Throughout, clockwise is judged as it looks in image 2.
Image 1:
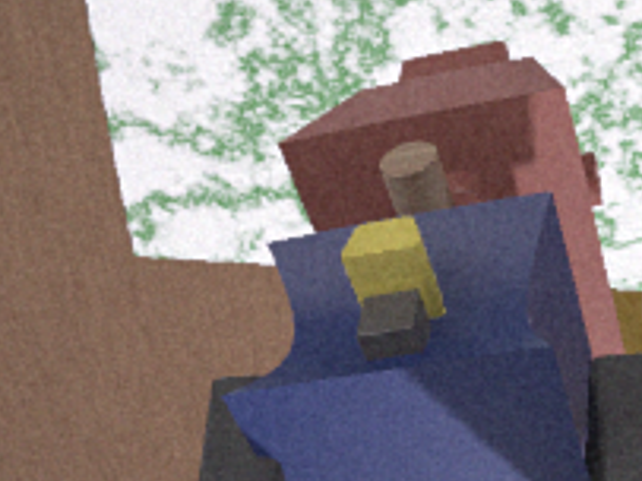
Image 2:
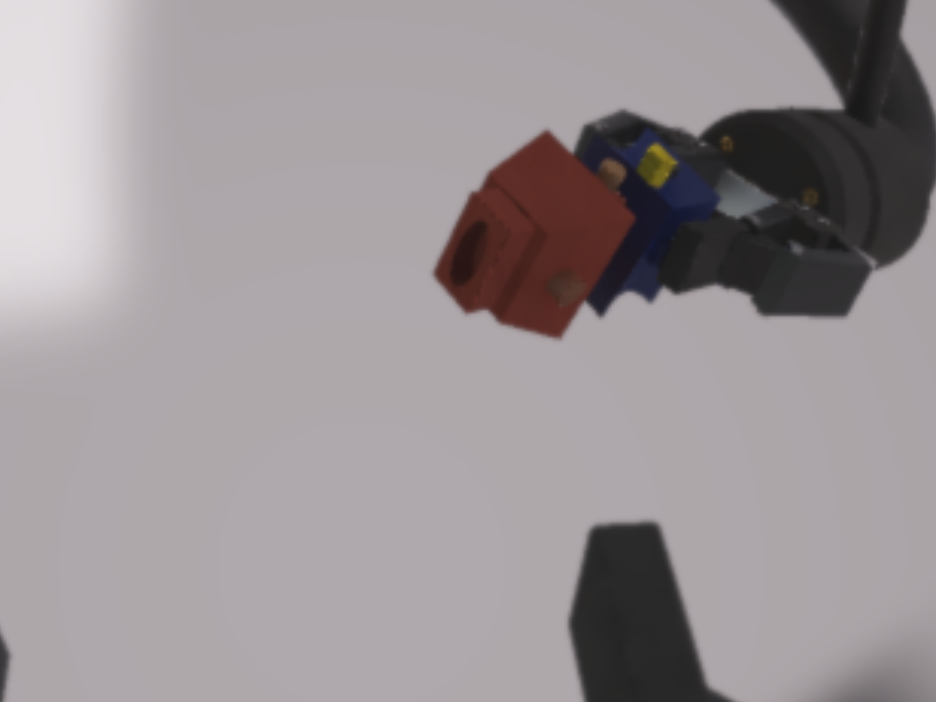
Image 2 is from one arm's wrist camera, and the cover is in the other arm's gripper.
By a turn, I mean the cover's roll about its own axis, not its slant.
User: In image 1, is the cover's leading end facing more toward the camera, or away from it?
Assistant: away
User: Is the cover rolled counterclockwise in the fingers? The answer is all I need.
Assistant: no
